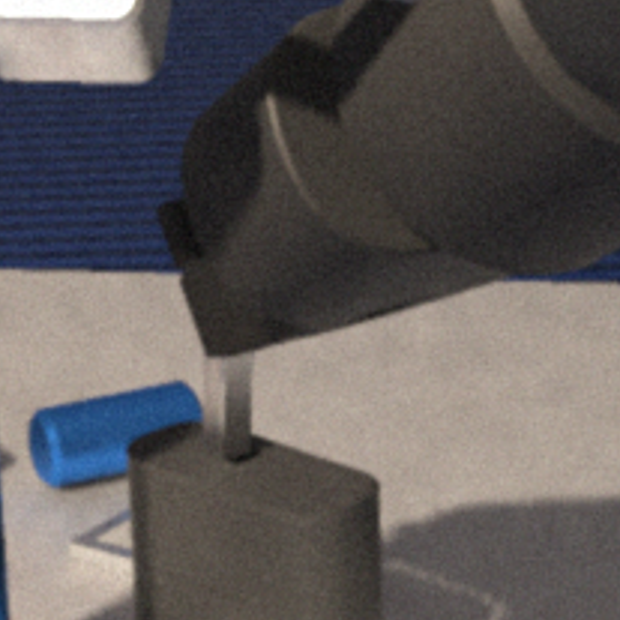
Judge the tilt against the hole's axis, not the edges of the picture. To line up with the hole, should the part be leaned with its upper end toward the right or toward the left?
Its upper end should be leaned toward the left.
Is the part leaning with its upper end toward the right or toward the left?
Its upper end is leaning toward the right.
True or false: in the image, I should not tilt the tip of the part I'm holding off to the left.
True
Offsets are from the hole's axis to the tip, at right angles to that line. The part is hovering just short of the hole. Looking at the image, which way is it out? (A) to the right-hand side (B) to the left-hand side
B
